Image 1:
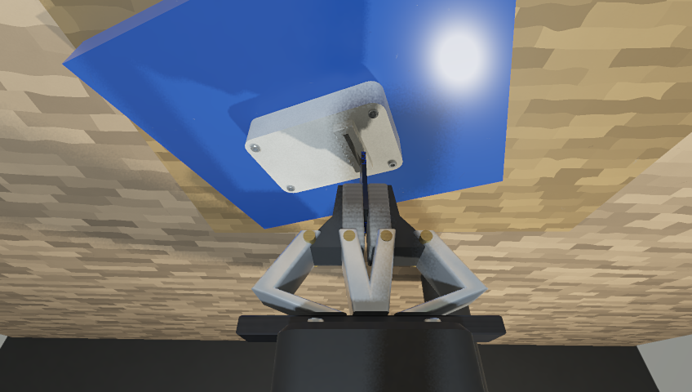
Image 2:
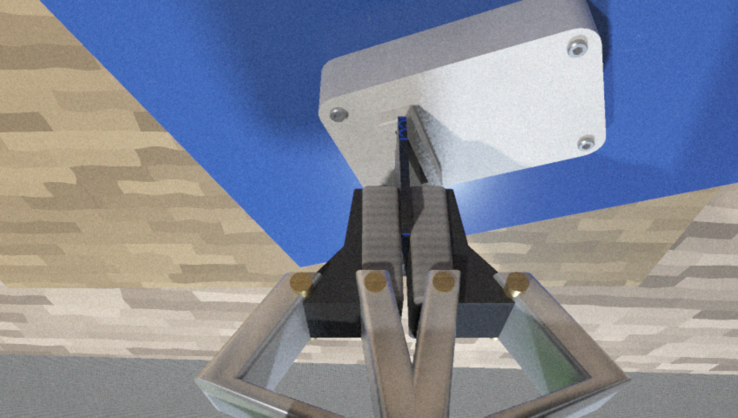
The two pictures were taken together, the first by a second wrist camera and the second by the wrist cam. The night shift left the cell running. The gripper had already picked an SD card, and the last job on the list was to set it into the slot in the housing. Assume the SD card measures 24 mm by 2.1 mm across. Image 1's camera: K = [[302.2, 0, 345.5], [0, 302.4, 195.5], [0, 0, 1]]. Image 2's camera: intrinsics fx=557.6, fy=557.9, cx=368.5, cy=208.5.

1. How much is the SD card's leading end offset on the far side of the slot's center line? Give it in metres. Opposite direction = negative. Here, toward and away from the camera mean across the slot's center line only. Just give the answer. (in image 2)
-0.009
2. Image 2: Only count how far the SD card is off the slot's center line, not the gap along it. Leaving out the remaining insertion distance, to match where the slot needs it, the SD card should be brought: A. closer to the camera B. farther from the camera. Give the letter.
B
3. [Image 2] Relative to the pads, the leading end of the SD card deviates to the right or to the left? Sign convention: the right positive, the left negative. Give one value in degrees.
0
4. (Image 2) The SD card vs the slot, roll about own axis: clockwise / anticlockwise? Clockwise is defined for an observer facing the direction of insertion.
Clockwise
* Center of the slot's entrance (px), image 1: (354, 151)
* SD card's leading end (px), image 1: (362, 168)
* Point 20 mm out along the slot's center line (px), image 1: (355, 184)
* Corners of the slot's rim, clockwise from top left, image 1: (343, 134), (348, 133), (364, 166), (360, 167)
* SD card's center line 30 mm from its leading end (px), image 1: (364, 220)
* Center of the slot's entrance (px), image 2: (412, 158)
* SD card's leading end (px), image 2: (399, 147)
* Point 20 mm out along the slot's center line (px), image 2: (416, 217)
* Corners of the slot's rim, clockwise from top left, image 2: (394, 131), (403, 129), (428, 182), (420, 184)
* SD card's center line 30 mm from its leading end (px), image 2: (403, 244)
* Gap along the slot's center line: 0.003 m
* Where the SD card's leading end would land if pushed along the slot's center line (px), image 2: (399, 138)
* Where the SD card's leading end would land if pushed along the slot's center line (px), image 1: (362, 163)
